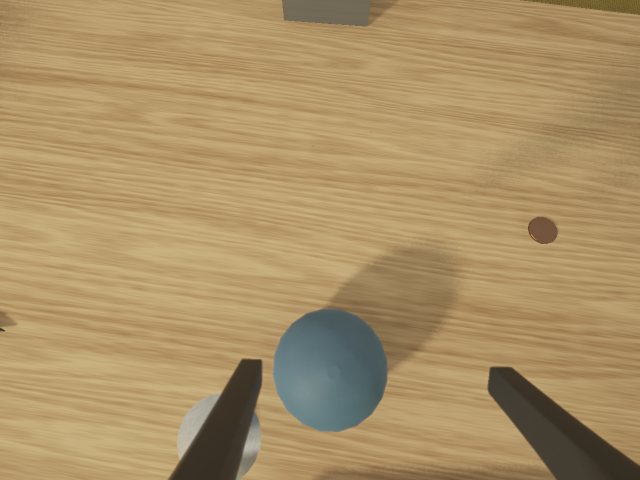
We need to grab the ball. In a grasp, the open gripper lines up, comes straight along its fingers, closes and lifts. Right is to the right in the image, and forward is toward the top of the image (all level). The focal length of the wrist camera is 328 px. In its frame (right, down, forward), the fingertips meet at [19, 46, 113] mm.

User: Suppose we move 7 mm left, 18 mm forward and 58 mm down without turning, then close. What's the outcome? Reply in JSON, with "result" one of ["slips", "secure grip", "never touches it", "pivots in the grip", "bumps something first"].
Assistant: {"result": "slips"}

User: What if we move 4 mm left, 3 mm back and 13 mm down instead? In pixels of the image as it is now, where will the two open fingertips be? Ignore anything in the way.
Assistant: [256, 375] and [461, 381]

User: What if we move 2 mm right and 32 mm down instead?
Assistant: [277, 363] and [455, 369]
